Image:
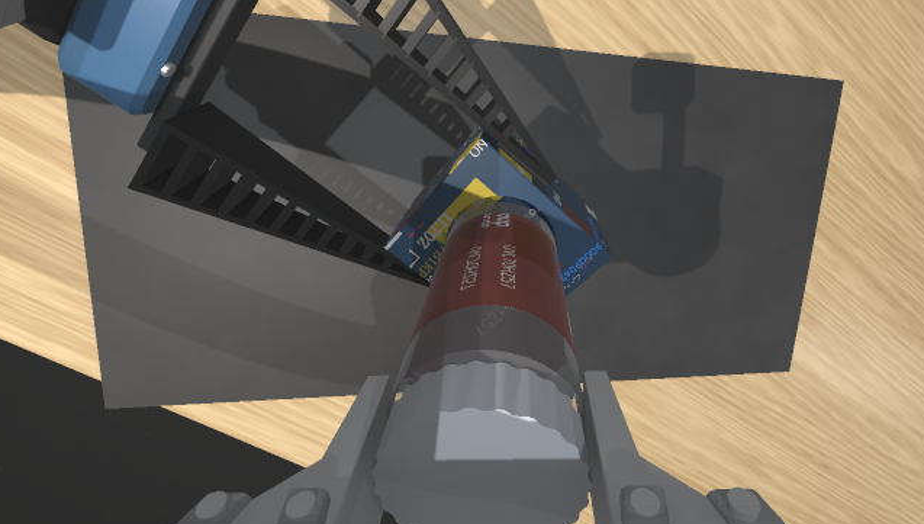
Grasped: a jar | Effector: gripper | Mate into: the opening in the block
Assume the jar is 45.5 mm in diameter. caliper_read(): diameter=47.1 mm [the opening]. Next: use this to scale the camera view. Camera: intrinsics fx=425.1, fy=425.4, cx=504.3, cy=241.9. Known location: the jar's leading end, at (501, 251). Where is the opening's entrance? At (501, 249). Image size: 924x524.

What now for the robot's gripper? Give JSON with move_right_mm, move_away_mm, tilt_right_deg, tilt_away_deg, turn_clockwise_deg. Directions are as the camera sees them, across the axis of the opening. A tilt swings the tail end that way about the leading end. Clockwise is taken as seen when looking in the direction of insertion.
{"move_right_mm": 0.0, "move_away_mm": 0.0, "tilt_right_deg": 0, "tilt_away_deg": 0, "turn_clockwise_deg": 0}
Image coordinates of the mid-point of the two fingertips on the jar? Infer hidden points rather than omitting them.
(488, 407)
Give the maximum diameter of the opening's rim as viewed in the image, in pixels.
112 px
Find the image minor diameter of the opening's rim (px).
100 px
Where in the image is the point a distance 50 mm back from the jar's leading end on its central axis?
(494, 325)
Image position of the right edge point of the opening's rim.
(557, 253)
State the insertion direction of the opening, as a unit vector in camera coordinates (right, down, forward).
[0.03, -0.43, 0.90]
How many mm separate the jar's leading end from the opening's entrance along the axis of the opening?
3 mm
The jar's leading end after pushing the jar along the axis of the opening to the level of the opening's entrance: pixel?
(501, 249)
